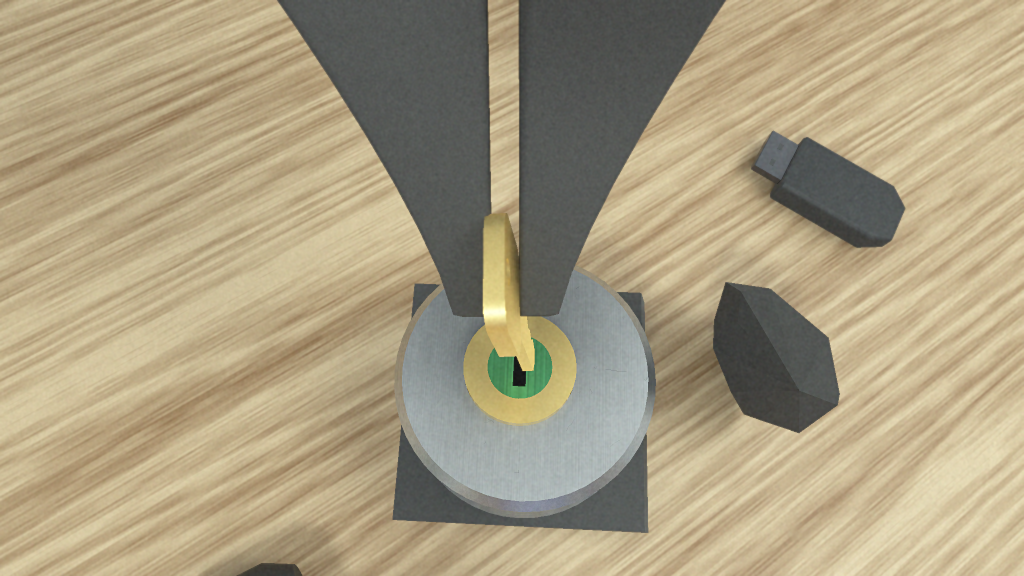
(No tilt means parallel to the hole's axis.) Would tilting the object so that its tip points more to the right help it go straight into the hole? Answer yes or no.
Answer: no
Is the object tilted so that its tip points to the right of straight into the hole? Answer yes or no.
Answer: yes
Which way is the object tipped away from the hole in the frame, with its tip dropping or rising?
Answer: dropping
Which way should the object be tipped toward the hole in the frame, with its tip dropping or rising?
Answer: rising
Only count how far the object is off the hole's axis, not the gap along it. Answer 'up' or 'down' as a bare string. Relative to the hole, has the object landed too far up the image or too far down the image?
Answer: down
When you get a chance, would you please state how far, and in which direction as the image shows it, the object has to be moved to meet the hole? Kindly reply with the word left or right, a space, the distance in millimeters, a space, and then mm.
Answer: left 1.7 mm
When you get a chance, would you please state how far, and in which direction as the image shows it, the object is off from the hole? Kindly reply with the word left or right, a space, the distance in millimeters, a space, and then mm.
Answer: right 1.7 mm
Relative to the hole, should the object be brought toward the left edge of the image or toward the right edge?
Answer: It should be brought toward the left edge.
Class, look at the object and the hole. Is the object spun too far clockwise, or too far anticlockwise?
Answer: anticlockwise
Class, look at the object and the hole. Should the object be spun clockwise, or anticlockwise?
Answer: clockwise
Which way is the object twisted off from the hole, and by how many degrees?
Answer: Counterclockwise, 3.1°
